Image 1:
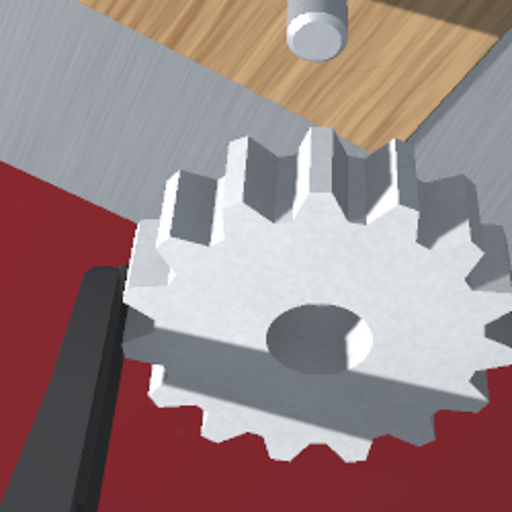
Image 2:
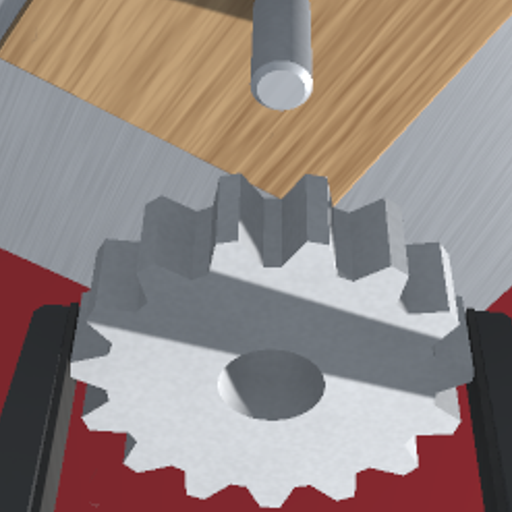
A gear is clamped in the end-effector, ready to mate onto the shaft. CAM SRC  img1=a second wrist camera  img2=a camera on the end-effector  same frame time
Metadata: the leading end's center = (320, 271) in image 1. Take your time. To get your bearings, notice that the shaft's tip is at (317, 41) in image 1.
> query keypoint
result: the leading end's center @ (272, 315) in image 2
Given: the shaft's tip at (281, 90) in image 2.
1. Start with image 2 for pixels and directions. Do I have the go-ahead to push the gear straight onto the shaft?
Yes. It's lined up and straight, so push it straight on.
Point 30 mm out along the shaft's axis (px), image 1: (314, 190)
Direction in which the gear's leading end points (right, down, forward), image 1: [0.02, -0.58, 0.82]
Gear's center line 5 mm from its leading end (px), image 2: (271, 350)
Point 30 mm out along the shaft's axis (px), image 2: (280, 243)
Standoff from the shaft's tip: 42 mm
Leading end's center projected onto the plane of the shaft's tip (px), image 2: (275, 84)
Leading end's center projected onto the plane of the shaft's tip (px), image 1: (323, 46)
